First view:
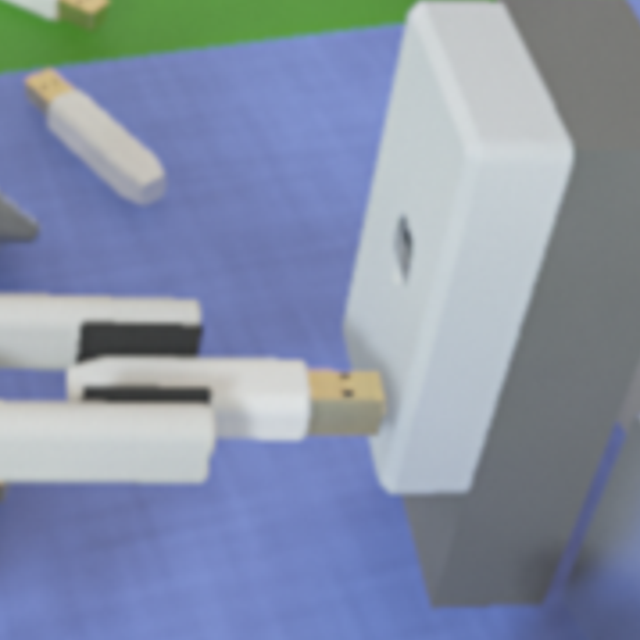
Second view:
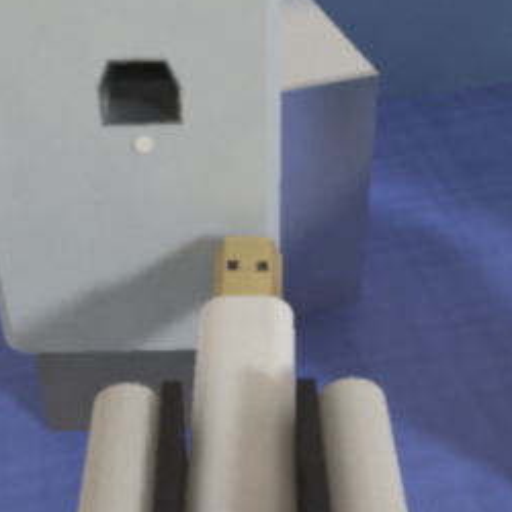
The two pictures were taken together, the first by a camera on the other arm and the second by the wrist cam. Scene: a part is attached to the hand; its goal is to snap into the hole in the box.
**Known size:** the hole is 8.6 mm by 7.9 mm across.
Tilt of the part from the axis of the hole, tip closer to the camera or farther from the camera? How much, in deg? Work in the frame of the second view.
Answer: 0 deg
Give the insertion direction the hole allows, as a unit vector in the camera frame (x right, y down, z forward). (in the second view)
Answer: [-0.01, -0.59, 0.81]
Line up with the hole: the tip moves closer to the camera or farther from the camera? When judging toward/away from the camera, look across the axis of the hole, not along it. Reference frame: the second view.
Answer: closer
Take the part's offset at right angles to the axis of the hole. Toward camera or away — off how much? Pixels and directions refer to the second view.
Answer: 21 mm away from the camera.
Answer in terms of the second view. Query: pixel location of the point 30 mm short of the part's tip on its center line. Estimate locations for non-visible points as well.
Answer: (243, 454)
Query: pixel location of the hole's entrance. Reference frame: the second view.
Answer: (139, 92)
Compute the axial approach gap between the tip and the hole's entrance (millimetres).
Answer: 3 mm
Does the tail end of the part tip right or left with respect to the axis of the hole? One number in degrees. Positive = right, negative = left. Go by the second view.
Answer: -3
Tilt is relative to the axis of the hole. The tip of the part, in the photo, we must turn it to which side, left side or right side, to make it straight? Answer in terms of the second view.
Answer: left
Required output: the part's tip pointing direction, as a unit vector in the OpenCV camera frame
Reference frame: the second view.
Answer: [0.03, -0.60, 0.80]
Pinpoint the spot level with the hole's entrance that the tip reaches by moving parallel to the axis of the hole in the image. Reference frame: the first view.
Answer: (396, 400)
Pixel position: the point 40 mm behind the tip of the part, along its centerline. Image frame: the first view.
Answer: (126, 396)
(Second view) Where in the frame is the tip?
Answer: (249, 258)
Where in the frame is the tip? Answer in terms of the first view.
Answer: (378, 401)
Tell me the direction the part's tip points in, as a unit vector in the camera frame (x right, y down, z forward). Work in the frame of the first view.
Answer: [1.00, 0.03, 0.07]
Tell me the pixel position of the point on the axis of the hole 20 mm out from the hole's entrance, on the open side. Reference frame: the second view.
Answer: (126, 198)
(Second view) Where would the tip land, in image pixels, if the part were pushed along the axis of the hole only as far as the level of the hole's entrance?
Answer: (248, 243)
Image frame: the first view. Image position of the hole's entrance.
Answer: (404, 245)
